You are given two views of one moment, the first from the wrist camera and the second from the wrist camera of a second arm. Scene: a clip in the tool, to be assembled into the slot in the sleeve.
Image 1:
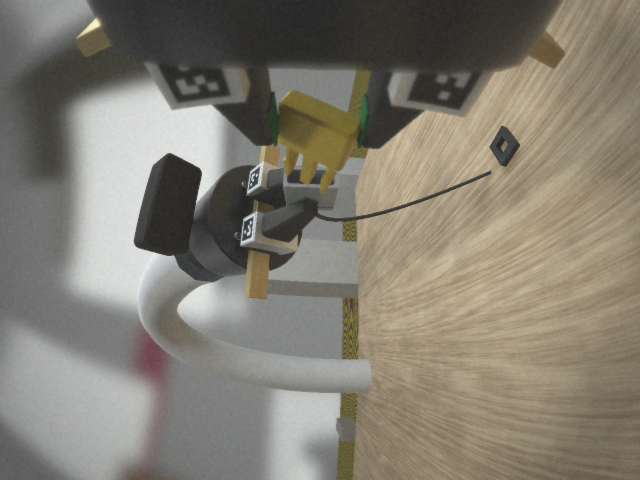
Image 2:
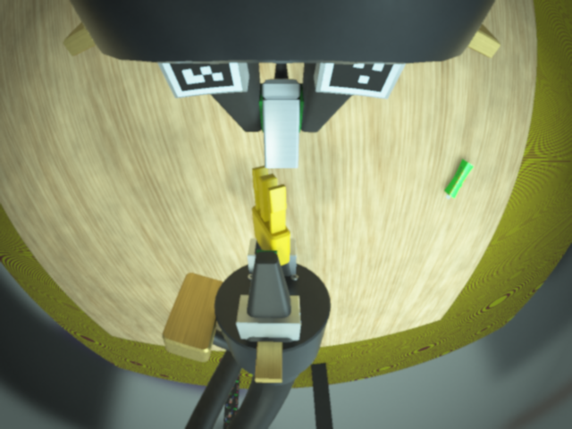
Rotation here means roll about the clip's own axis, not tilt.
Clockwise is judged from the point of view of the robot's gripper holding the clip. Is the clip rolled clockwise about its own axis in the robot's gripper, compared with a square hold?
Yes

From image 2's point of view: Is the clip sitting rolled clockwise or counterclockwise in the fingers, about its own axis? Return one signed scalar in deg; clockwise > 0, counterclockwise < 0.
-26
